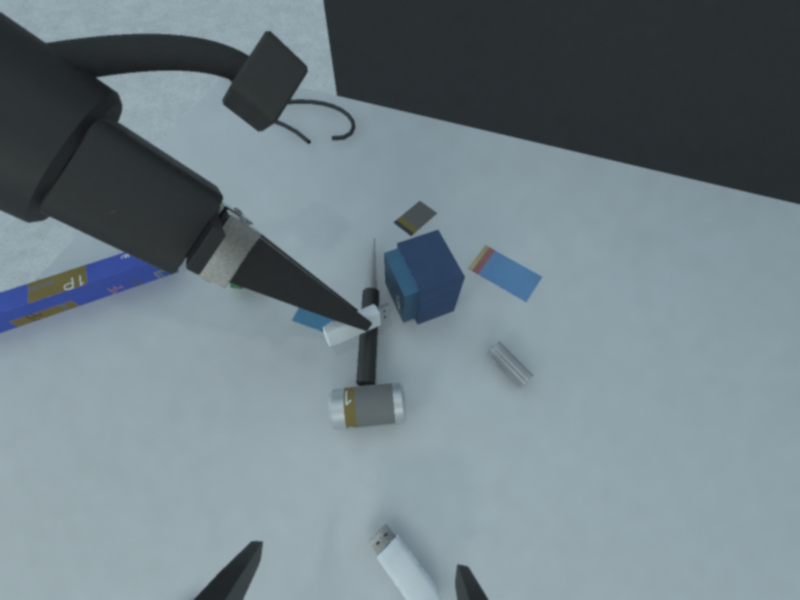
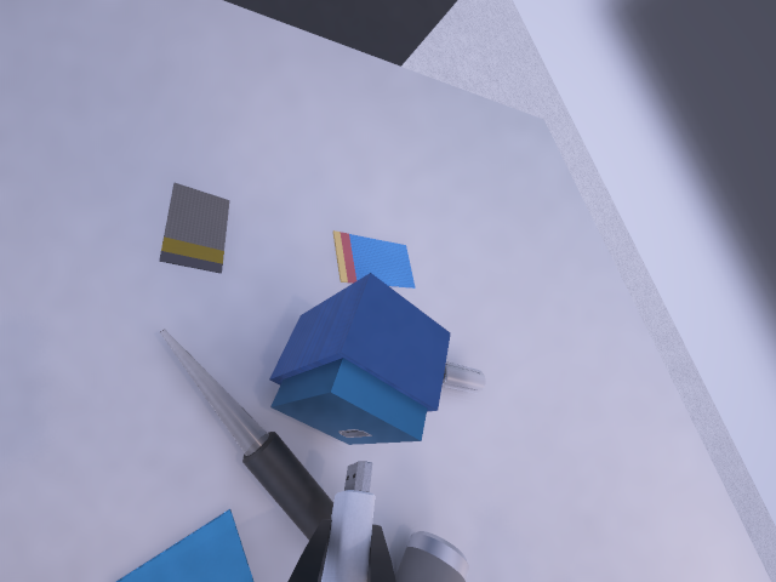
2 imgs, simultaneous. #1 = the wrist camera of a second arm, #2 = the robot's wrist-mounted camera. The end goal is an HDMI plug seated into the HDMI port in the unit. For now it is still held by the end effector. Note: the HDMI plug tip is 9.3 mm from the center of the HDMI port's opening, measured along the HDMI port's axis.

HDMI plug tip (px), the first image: (388, 309)
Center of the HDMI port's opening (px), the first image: (398, 301)
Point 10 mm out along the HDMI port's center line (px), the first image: (385, 306)
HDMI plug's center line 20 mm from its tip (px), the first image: (363, 320)
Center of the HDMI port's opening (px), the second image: (353, 433)
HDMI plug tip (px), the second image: (358, 464)
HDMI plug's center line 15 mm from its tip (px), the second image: (352, 515)
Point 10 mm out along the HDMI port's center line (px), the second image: (344, 462)
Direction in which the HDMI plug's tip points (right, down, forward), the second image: [0.09, -0.78, 0.62]
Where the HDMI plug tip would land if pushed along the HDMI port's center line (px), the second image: (366, 437)
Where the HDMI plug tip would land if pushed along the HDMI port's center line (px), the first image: (400, 305)
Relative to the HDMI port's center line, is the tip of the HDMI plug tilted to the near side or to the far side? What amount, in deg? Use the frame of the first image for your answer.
8° to the far side
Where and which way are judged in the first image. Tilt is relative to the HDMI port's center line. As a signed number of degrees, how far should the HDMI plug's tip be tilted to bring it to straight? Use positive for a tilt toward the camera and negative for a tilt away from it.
+8°
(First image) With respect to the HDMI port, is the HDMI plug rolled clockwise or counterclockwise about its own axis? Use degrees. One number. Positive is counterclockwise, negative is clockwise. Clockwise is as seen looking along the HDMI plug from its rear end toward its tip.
15
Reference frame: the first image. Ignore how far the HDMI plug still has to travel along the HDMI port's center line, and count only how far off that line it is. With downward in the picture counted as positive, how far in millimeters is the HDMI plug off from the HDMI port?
+2.8 mm
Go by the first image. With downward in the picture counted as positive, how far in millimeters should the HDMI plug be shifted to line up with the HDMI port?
-2.8 mm
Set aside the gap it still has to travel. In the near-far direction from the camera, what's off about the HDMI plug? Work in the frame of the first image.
It's too near the camera.
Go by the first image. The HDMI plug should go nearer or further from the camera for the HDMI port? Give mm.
Further, 4.1 mm.
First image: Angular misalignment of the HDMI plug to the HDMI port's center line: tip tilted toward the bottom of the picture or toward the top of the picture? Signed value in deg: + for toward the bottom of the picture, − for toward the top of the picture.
-4
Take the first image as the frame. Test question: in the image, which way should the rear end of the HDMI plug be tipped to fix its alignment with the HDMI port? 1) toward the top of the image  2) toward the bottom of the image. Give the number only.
1
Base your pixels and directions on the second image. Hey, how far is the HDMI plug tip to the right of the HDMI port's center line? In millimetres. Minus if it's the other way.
4.9
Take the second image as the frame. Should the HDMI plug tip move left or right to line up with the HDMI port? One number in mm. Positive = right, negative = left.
-4.9
